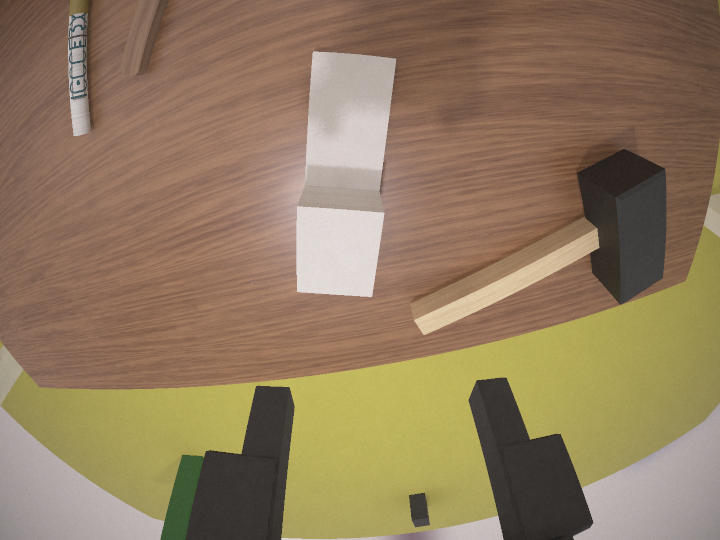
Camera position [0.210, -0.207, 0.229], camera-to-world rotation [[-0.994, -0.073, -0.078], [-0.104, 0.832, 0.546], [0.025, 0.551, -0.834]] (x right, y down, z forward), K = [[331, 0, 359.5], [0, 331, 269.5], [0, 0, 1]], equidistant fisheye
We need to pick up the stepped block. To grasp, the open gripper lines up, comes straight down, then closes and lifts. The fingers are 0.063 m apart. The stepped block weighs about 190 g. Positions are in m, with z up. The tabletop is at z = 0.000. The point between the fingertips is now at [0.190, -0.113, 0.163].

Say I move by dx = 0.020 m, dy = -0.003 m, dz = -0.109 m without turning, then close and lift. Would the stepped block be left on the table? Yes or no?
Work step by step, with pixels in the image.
Open fingertips: [284, 236] and [389, 234]
Their height above the table: 0.054 m
Way in: clear.
Between the pads: nothing. They close 0.005 m short of it.
Answer: Yes

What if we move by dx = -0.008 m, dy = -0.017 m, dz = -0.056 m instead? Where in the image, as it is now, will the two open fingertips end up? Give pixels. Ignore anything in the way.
[325, 267] and [464, 265]

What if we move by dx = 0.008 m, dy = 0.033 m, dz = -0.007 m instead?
[279, 423] and [425, 420]

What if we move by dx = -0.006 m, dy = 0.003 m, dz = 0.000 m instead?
[310, 401] and [483, 393]

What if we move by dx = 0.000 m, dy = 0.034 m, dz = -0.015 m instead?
[299, 411] and [438, 407]

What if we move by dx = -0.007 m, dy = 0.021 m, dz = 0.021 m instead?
[310, 476] and [482, 465]

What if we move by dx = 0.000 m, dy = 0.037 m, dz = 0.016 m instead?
[293, 476] and [448, 471]

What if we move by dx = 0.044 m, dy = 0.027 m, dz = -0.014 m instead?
[202, 391] and [342, 398]

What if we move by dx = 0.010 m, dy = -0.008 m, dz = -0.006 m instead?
[265, 367] and [449, 363]
